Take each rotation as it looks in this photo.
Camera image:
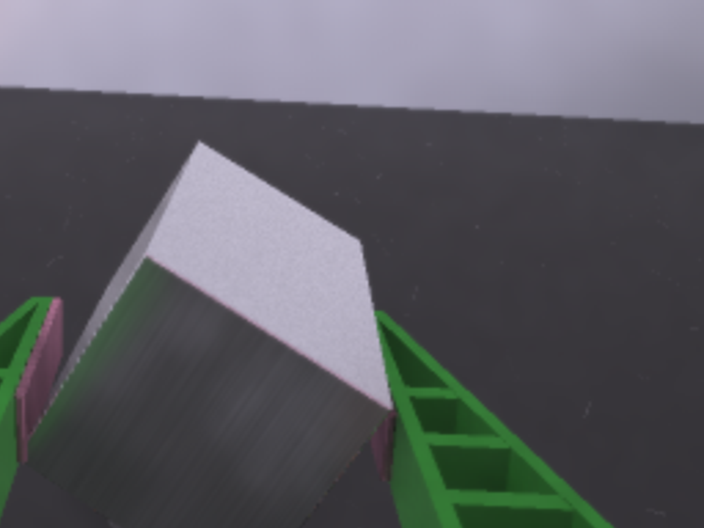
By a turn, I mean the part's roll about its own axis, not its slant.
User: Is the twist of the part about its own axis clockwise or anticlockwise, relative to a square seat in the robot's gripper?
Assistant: Clockwise

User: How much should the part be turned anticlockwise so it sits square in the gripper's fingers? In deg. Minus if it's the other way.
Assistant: 30
